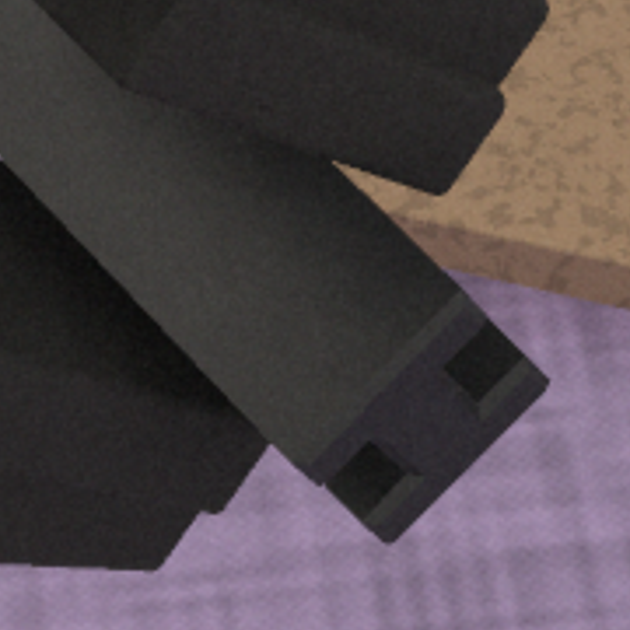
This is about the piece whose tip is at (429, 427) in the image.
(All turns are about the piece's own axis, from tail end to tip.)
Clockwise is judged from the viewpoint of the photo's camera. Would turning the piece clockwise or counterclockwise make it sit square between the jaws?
counterclockwise
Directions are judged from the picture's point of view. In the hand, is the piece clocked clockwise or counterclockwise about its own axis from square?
clockwise
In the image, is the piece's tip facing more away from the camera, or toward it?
toward
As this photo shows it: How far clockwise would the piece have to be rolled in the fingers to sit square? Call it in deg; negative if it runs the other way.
-17
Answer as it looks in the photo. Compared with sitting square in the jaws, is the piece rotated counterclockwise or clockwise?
clockwise
